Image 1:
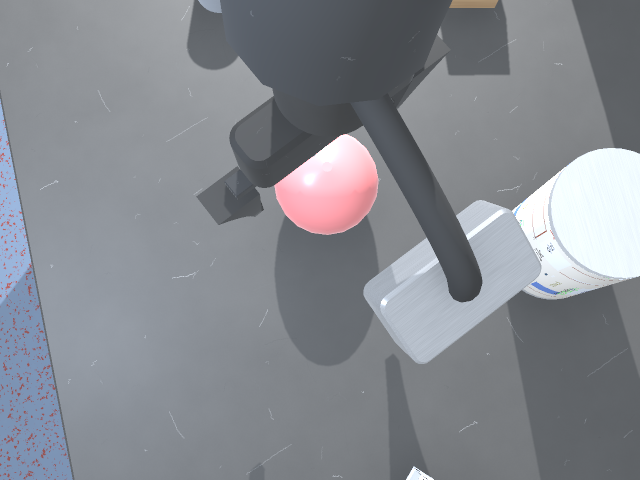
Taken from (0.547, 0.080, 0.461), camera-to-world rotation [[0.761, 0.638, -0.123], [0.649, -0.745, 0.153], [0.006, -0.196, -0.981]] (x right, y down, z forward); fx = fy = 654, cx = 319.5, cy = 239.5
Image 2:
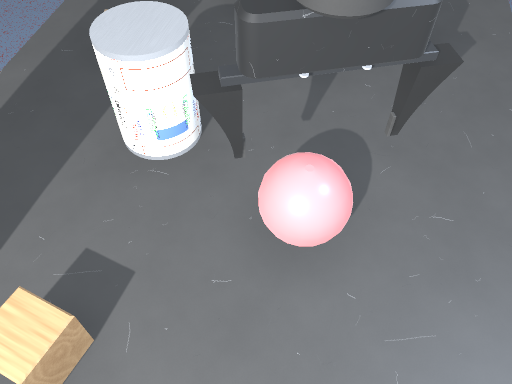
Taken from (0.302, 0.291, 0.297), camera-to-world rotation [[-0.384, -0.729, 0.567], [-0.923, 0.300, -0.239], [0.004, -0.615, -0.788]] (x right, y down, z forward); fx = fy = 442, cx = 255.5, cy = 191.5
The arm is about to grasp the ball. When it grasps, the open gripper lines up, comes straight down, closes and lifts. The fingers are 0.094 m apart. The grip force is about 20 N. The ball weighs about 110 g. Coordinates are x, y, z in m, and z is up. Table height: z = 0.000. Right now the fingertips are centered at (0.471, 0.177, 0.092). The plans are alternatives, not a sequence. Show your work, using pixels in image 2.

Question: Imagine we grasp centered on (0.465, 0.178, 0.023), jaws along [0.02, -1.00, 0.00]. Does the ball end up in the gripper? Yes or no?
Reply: Open fingertips: (252, 234) and (362, 193)
Their height above the table: 0.023 m
Way in: clear.
The fingers overlap it by 0.046 m from their tips.
Width at the pads: 0.068 m
Once gripped, the pads press on it about 10° from head-on.
Weight: about 110 g
Center of mass: (305, 199), 0.006 m horizontally from the middle of where it's gripped
The pads can hold that.
Answer: Yes

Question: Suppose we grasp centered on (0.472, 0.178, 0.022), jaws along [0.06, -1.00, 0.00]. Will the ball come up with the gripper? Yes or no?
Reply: Open fingertips: (250, 229) and (356, 186)
Their height above the table: 0.022 m
Way in: clear.
The fingers overlap it by 0.048 m from their tips.
Width at the pads: 0.070 m
Once gripped, the pads press on it head-on.
Weight: about 110 g
Center of mass: (305, 199), 0.001 m horizontally from the middle of where it's gripped
The pads can hold that.
Answer: Yes

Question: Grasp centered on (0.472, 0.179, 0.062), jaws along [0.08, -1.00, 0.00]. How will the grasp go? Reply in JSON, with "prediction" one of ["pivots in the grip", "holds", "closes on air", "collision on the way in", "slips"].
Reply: Open fingertips: (248, 199) and (363, 152)
Their height above the table: 0.062 m
Way in: clear.
The fingers overlap it by 0.008 m from their tips.
They meet a corner or a slope.
That's too steep for friction to hold.
Answer: {"prediction": "slips"}

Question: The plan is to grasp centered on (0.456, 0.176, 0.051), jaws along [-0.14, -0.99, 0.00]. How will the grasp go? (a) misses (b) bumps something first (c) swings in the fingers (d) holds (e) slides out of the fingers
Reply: Open fingertips: (255, 213) and (383, 186)
Their height above the table: 0.051 m
Way in: clear.
The fingers overlap it by 0.017 m from their tips.
They meet a corner or a slope.
That's too steep for friction to hold.
Answer: e

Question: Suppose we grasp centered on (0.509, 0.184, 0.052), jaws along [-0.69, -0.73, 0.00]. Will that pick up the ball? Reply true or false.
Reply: Open fingertips: (222, 134) and (339, 166)
Their height above the table: 0.052 m
Way in: a finger hits the ball at (339, 166).
Answer: false

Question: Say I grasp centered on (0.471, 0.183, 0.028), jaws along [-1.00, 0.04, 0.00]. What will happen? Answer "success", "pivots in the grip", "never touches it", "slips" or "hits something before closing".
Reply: Open fingertips: (277, 162) and (327, 257)
Their height above the table: 0.028 m
Way in: clear.
The fingers overlap it by 0.041 m from their tips.
Width at the pads: 0.069 m
Once gripped, the pads press on it head-on.
Weight: about 110 g
Center of mass: (305, 199), 0.004 m horizontally from the middle of where it's gripped
The pads can hold that.
Answer: success
